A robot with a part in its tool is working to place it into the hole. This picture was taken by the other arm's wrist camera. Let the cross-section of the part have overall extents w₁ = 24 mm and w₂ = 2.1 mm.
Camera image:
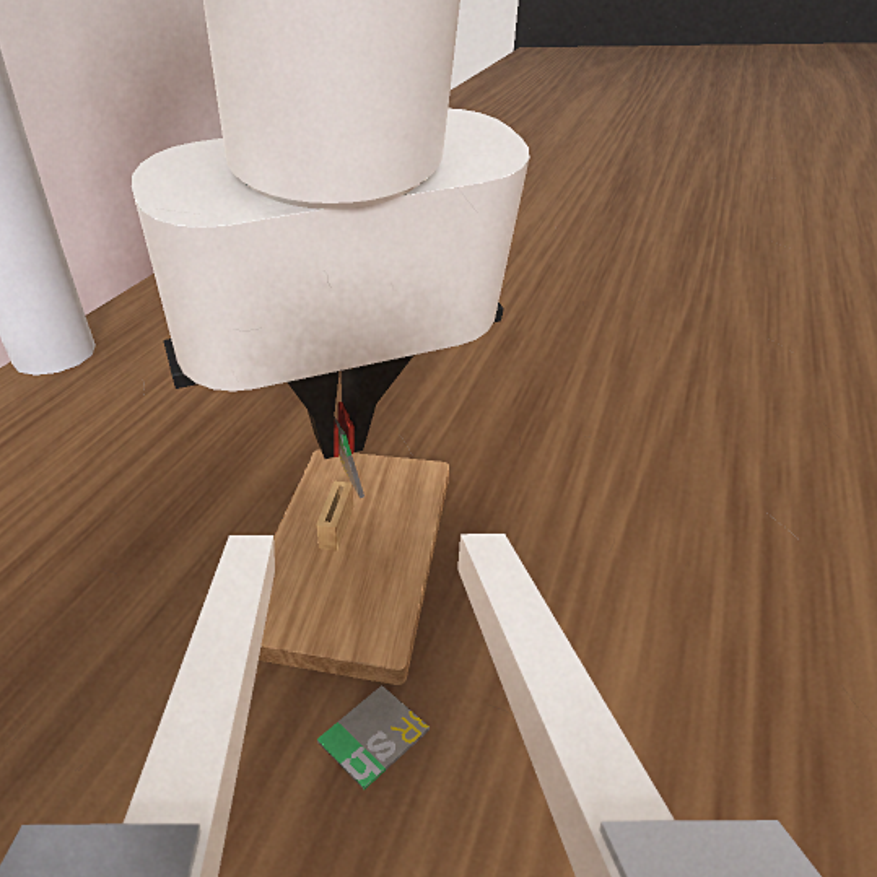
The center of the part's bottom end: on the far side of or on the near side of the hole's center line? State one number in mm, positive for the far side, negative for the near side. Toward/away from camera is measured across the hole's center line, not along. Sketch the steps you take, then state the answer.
Leading end at (353, 482), hole at (334, 503)
Gap along the axis ≈ 9.2 mm
Pushed straight in, it lands at (354, 499)
Its miss has a component of 2.7 px to the far side
Scale that way ≈ 1.46 px/mm
Offset = 2.7 / 1.46 = 1.8 mm
Answer: 1.8
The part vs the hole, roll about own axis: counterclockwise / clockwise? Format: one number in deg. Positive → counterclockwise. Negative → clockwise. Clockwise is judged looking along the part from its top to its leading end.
31
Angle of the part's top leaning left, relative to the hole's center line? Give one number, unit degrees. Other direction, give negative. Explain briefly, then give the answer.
Leading end at (353, 482)
20 mm back along its center line: (342, 445)
If it were straight, that would be at (351, 444)
The difference has a component of 9.6 px left
At about 2.44 px/mm, that's 9.6 / 2.44 = 3.9 mm
Its top leans asin(3.9 / 20) = 11° that way, so its leading end points right
Answer: 11
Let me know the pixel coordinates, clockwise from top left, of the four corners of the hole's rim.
(338, 485), (344, 486), (330, 522), (324, 521)
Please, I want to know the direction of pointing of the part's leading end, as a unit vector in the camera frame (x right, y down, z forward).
[0.26, 0.71, 0.66]
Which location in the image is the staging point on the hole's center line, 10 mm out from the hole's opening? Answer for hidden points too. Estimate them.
(333, 485)
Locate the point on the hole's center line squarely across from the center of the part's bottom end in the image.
(333, 487)
